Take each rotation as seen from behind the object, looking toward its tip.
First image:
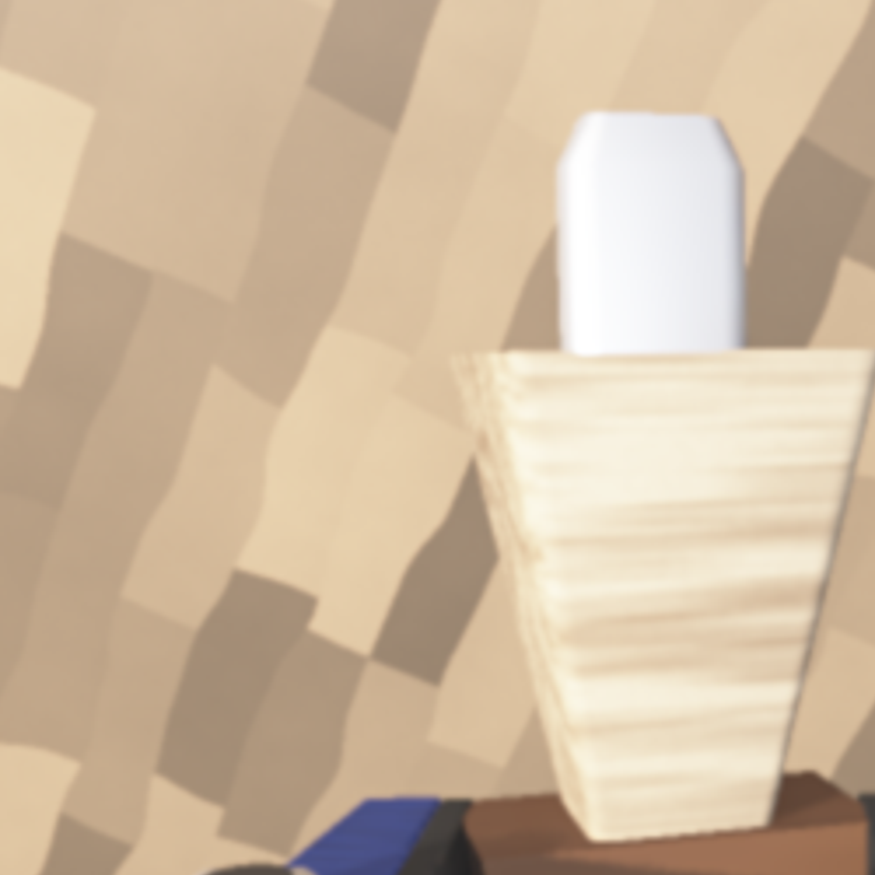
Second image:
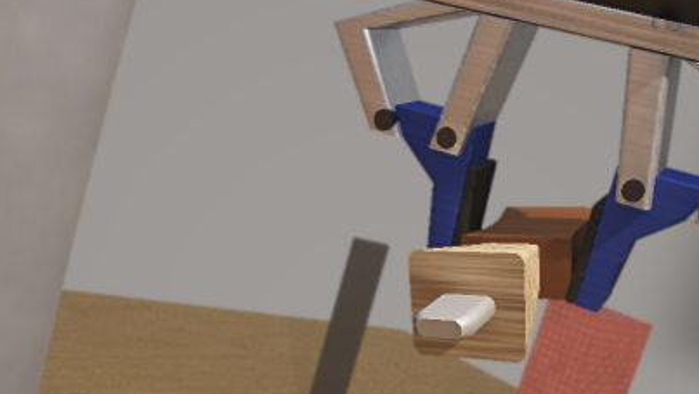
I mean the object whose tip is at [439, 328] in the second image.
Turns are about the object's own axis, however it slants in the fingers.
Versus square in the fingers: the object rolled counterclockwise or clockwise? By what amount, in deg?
clockwise, 16 degrees

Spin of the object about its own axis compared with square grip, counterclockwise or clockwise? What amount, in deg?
clockwise, 16 degrees
